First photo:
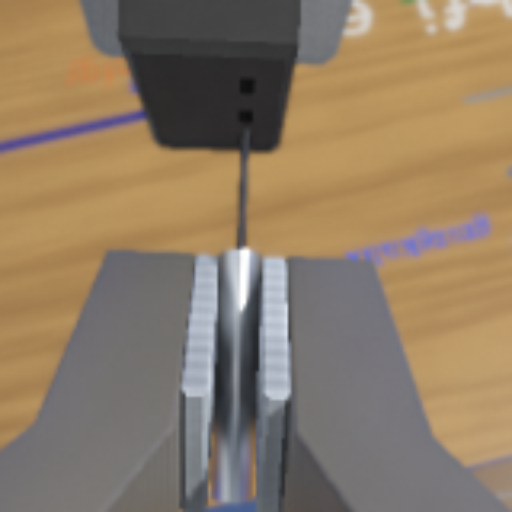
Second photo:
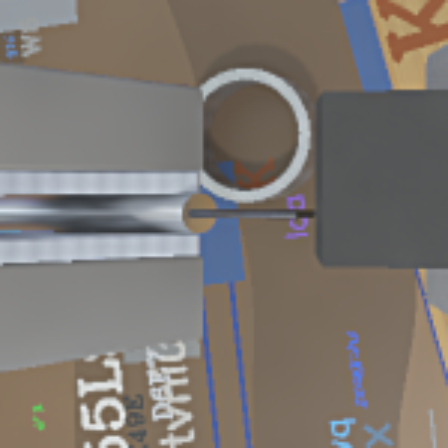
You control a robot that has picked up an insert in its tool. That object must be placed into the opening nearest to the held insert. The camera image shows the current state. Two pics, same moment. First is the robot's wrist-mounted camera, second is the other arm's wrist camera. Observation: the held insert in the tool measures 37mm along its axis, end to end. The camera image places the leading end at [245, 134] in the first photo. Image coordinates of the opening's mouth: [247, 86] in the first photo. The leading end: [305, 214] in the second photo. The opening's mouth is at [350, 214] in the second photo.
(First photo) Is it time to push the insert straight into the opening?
Yes. It's lined up and straight, so slide it straight in.

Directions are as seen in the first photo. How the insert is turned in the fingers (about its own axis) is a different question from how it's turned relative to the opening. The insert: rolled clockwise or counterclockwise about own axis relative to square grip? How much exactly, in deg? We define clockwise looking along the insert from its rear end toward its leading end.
Hard to tell from this view: probably between 22° clockwise and 8° counterclockwise. A closer look or another angle would help.

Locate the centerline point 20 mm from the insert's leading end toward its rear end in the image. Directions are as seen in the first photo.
[238, 331]

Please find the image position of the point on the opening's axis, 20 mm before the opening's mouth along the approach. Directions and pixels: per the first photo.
[239, 282]

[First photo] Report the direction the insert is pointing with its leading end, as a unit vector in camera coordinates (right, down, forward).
[0.04, -1.00, 0.06]

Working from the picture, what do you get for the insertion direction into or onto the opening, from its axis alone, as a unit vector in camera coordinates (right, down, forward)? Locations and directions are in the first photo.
[0.04, -1.00, 0.06]

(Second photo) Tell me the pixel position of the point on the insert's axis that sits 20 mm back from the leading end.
[136, 212]

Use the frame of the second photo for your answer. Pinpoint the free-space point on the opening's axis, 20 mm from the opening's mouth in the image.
[177, 213]

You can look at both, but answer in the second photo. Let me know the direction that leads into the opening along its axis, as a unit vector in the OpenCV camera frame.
[0.96, 0.00, -0.27]

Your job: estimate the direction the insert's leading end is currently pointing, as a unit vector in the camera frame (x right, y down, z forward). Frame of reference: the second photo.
[0.96, 0.00, -0.27]

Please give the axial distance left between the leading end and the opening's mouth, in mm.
5.0

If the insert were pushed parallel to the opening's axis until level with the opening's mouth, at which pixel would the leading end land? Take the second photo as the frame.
[350, 214]

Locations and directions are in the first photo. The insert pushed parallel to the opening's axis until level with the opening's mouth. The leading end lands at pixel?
[247, 86]
